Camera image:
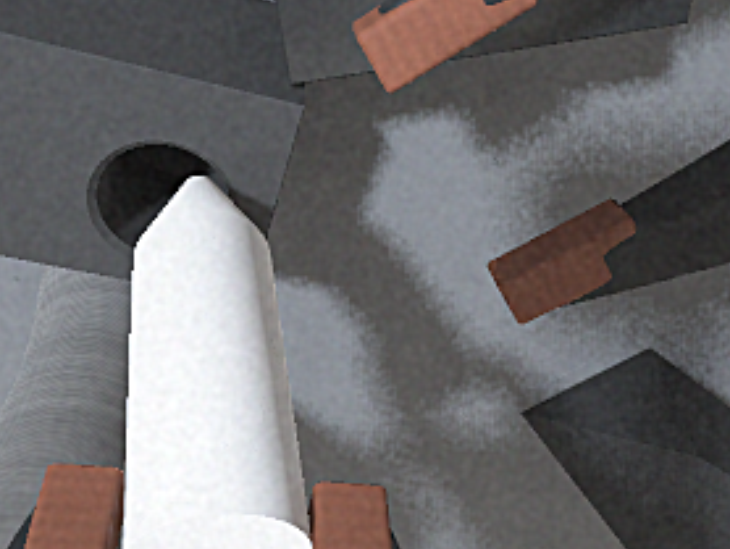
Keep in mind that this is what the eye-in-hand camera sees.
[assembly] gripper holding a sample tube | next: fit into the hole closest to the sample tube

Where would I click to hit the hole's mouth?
(163, 208)

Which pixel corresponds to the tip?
(199, 188)

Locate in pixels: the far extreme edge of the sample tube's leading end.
(196, 200)

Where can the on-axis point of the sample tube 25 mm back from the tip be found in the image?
(204, 283)

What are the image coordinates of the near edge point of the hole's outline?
(173, 150)

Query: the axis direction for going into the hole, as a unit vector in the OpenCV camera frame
[0.00, -0.66, 0.75]

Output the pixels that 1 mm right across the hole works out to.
5.5

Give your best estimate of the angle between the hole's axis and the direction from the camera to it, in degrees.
35

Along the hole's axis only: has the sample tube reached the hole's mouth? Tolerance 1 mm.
Yes

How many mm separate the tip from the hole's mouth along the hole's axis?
1 mm

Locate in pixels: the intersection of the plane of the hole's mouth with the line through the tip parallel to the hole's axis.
(199, 186)

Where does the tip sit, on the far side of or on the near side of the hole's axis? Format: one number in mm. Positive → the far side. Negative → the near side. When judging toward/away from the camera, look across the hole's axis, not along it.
-6

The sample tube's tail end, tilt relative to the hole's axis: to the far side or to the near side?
Far side

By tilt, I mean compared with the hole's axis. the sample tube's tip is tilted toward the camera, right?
yes

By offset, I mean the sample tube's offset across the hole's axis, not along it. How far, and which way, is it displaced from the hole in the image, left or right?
6 mm right

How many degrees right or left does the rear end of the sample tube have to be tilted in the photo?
8° left.

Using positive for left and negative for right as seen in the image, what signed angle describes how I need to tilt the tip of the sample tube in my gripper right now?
-8°

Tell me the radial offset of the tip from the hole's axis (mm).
9

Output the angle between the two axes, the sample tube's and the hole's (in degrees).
8
